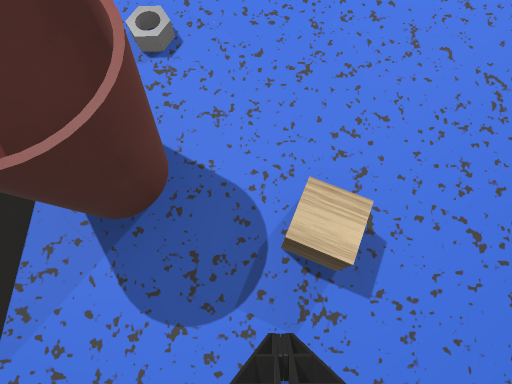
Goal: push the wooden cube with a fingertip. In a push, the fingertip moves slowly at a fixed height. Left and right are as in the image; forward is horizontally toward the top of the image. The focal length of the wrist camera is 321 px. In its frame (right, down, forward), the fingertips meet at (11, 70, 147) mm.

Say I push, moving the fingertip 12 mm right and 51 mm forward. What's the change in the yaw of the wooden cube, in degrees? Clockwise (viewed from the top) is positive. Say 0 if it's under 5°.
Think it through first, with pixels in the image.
The push goes from (280, 345) to (301, 234).
In the image, it goes mostly up.
The center of mass is at (323, 226).
The push's line passes left of the center of mass.
Pushing up, left of the center of mass, turns it clockwise.
Answer: 19

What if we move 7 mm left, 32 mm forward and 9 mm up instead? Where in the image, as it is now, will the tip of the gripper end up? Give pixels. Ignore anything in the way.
(265, 271)

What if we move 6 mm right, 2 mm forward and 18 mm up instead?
(297, 344)

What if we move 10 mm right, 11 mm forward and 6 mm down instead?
(300, 318)

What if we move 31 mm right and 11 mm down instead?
(342, 342)
